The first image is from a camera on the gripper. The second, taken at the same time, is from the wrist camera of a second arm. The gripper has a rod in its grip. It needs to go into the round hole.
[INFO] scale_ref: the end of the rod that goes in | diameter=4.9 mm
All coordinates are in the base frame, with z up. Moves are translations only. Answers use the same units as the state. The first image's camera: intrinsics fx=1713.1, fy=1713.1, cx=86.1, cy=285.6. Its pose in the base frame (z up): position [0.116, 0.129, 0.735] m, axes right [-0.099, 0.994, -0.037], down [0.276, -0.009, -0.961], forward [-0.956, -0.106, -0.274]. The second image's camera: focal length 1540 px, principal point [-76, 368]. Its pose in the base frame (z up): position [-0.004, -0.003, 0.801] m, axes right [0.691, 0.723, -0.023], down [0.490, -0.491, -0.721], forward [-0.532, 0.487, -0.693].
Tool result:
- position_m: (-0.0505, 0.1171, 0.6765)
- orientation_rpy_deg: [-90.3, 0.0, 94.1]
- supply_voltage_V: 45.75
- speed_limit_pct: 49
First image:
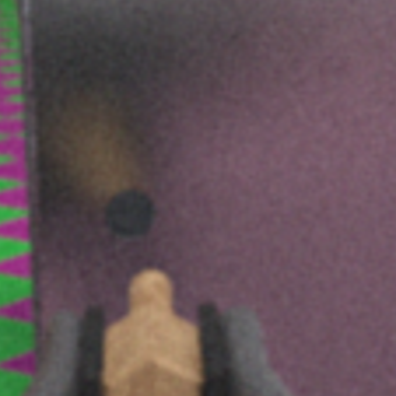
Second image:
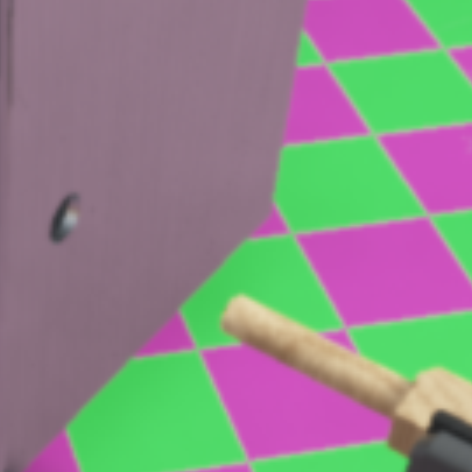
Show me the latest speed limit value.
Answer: 49%
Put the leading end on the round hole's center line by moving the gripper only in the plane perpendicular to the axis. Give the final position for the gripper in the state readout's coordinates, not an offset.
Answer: (-0.0504, 0.1166, 0.6802)
